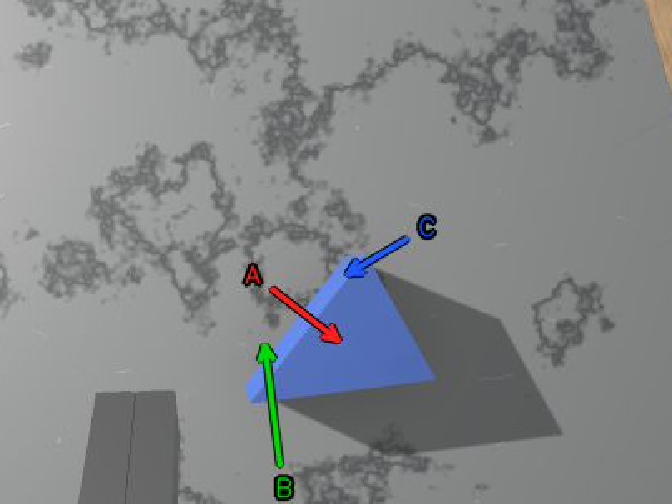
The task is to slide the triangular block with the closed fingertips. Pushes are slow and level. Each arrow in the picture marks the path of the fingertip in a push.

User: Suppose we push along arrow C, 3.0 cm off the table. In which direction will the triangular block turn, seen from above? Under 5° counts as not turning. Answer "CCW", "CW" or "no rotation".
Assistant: CCW

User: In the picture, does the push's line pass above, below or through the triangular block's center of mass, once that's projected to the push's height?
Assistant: Above it

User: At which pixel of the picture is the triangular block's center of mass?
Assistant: (341, 340)

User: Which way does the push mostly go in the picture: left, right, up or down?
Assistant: left

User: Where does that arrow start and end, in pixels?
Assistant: From (406, 239) to (348, 273)
